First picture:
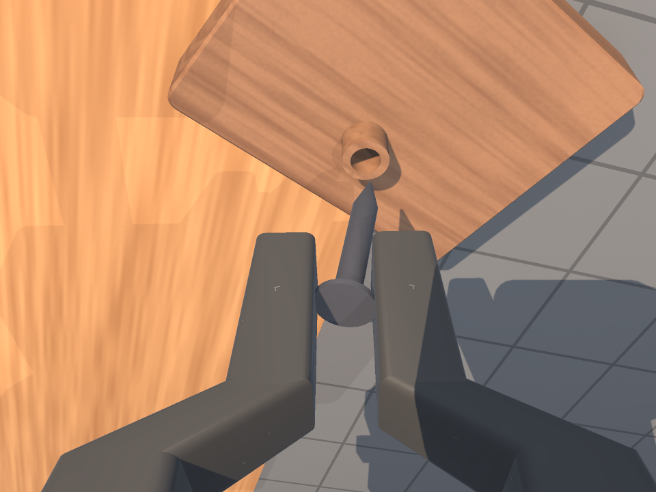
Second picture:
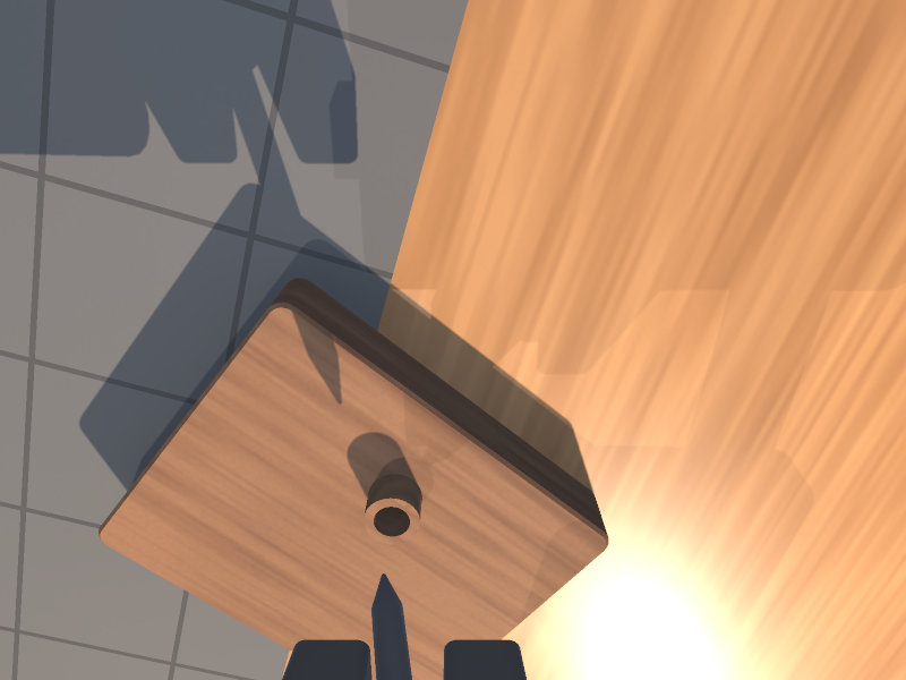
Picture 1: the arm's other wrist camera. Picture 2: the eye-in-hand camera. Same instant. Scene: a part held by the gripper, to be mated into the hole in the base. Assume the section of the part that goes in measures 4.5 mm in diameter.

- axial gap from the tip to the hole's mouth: 9.8 mm
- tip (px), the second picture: (383, 575)
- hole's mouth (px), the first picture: (365, 160)
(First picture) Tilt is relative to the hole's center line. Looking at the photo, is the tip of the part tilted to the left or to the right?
To the right.
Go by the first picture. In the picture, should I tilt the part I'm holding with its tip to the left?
Yes
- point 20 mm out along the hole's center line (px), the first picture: (369, 230)
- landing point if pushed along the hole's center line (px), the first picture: (368, 151)
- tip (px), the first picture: (370, 183)
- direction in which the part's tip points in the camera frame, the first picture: [0.17, -0.68, 0.71]
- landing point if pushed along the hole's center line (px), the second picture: (389, 532)
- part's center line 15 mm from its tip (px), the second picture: (392, 657)
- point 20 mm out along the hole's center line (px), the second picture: (378, 617)
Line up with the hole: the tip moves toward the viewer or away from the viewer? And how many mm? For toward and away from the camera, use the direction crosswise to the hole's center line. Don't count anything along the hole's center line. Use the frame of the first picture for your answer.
away, 2.1 mm
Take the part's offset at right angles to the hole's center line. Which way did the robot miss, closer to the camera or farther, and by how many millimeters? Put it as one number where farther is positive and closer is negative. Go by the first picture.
-2.1 mm
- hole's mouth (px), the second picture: (391, 521)
